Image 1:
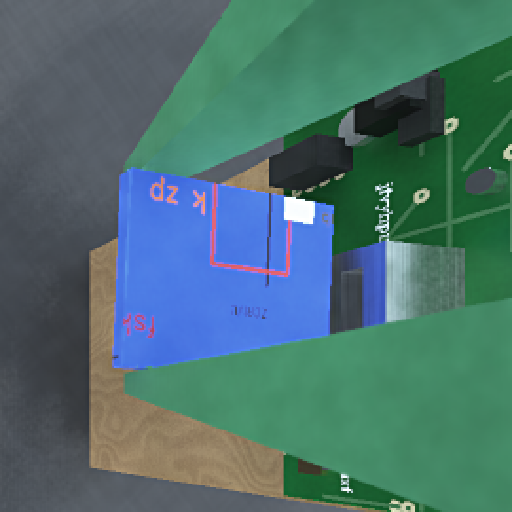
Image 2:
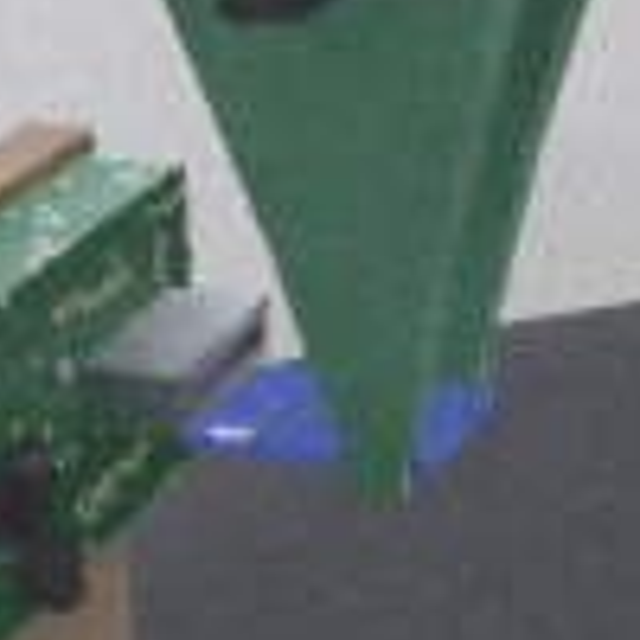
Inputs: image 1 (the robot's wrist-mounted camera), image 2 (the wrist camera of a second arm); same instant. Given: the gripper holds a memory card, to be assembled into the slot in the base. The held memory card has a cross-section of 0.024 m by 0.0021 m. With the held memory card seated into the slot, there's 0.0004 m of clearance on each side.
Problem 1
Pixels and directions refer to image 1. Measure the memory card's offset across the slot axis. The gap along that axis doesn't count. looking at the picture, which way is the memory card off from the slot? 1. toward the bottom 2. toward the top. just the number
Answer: 2
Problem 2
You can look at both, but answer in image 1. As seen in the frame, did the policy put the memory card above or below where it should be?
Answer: Above
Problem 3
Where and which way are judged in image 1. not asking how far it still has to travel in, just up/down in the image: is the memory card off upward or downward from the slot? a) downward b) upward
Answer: b
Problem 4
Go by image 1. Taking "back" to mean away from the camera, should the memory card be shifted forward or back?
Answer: forward
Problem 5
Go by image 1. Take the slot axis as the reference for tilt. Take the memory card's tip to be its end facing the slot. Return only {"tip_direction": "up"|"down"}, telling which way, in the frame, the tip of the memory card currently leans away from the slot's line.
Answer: {"tip_direction": "down"}
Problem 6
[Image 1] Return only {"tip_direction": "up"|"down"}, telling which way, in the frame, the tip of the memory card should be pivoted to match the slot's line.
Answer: {"tip_direction": "up"}
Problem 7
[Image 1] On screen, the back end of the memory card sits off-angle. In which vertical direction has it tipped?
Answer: Up
